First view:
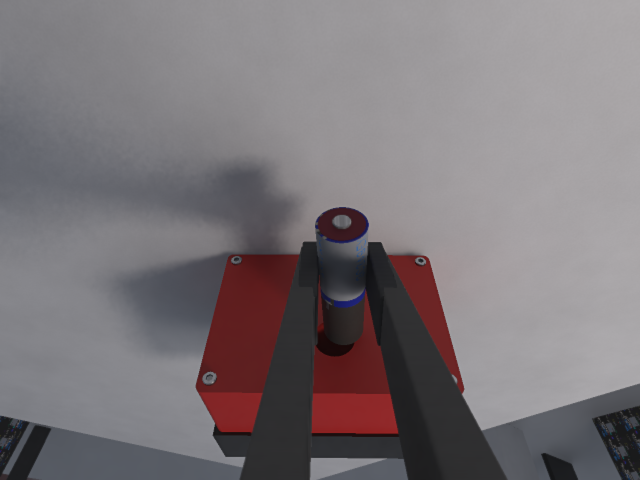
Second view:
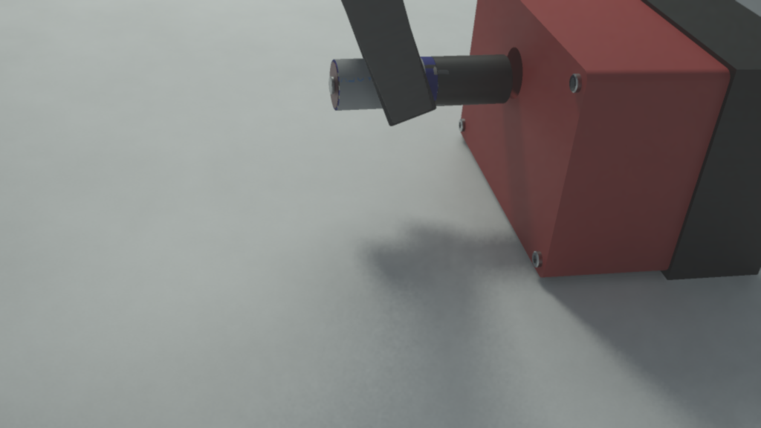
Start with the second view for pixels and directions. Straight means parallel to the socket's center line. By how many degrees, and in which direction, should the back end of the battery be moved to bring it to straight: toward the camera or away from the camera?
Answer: 3°, away from the camera
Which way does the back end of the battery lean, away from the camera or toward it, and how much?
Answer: Toward the camera, 3 degrees.
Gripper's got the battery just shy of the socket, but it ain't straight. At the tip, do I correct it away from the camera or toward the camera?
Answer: Toward
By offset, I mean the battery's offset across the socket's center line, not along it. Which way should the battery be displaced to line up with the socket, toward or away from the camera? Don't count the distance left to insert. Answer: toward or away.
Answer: toward
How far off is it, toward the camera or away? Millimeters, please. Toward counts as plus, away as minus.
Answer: -5.6 mm
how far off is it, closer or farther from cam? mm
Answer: farther, 5.6 mm
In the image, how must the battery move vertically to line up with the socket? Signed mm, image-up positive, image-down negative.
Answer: +2.0 mm
